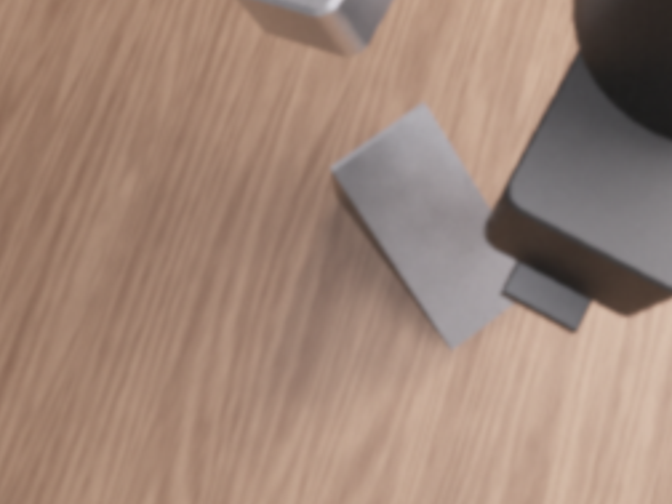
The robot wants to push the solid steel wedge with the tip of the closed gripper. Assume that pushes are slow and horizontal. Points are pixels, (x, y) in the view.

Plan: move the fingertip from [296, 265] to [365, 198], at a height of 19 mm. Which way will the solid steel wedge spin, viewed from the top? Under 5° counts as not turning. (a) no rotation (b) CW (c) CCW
b
